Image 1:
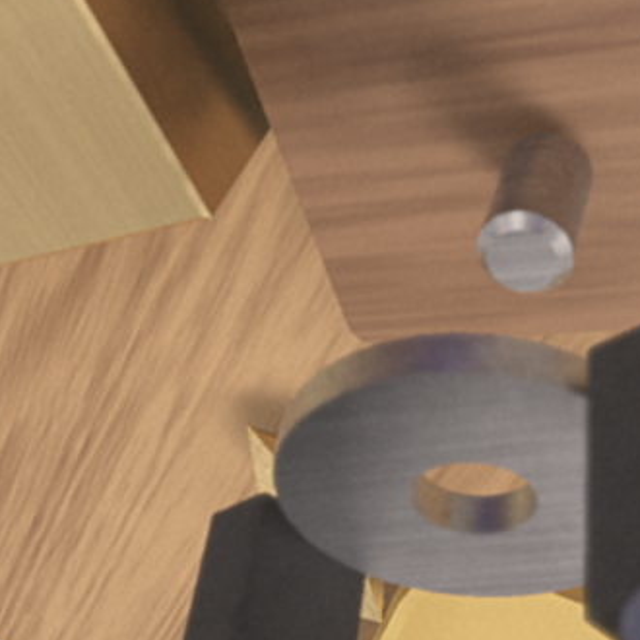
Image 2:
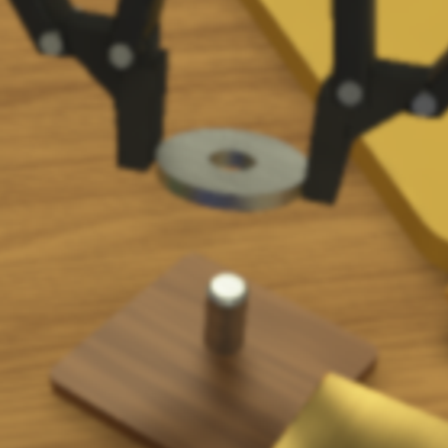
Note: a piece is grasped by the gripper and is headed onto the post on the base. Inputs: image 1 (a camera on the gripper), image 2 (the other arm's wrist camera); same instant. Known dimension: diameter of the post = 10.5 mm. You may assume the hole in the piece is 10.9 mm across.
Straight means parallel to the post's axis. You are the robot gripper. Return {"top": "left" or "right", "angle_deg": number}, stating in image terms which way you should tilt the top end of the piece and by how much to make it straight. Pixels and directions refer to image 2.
{"top": "left", "angle_deg": 2}
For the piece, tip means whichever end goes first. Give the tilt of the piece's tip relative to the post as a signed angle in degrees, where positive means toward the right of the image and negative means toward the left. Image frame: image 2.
-2°
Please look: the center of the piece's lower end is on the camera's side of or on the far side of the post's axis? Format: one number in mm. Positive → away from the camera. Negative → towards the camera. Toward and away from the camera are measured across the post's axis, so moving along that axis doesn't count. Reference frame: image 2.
0.7
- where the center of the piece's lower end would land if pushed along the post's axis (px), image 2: [222, 284]
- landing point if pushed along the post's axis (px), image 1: [534, 259]
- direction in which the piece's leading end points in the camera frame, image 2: [-0.08, 0.76, 0.65]
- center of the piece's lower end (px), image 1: [477, 460]
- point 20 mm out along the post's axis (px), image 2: [233, 219]
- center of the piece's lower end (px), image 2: [230, 177]
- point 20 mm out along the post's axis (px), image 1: [486, 382]
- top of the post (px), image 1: [522, 261]
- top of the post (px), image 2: [227, 286]
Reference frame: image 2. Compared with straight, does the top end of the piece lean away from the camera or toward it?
away
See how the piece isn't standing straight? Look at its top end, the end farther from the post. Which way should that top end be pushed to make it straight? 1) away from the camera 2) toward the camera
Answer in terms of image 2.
2
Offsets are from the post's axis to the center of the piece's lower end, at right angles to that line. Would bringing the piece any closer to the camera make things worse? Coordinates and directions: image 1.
Yes
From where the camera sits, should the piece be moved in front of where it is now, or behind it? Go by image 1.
behind
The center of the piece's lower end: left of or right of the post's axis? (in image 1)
right
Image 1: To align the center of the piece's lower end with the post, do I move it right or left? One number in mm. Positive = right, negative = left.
-1.2
